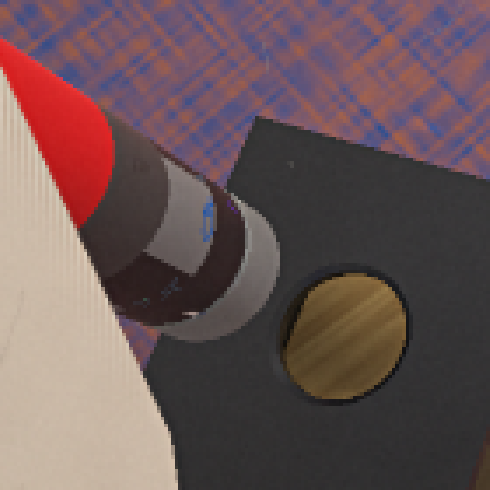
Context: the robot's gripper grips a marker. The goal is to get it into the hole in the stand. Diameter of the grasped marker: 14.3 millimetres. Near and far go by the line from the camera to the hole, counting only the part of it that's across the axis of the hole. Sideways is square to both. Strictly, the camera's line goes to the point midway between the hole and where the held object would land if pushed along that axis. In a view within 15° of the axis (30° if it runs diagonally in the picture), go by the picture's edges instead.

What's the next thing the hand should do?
It's lined up and straight, so push it straight in.
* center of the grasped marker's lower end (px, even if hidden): (211, 270)
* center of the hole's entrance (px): (340, 333)
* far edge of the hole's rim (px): (286, 304)
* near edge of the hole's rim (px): (394, 362)
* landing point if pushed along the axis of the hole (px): (335, 336)
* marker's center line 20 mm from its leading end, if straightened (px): (126, 225)
